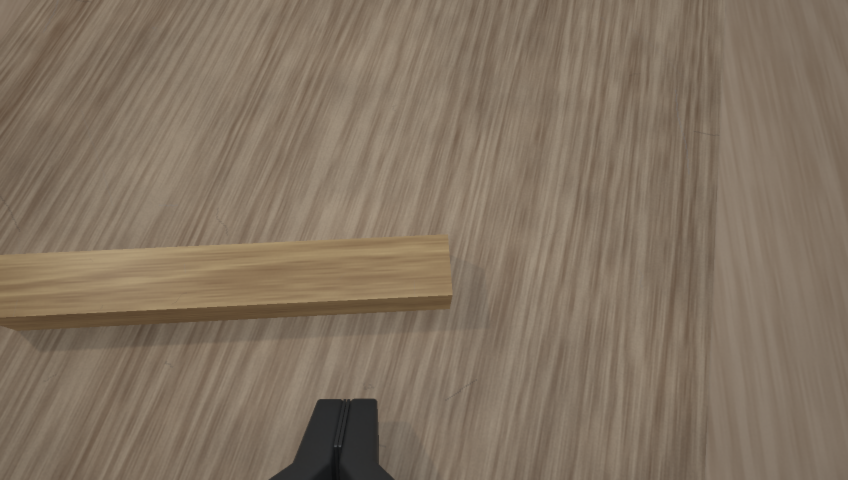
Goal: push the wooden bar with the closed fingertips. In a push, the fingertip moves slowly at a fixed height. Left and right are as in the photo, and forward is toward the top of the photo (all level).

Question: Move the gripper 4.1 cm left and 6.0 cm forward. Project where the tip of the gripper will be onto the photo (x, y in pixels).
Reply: [244, 246]

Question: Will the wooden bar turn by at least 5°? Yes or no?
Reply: Yes

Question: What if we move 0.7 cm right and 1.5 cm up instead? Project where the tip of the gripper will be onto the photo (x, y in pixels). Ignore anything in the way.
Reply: [364, 416]

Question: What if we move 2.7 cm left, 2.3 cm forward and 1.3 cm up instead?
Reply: [259, 340]
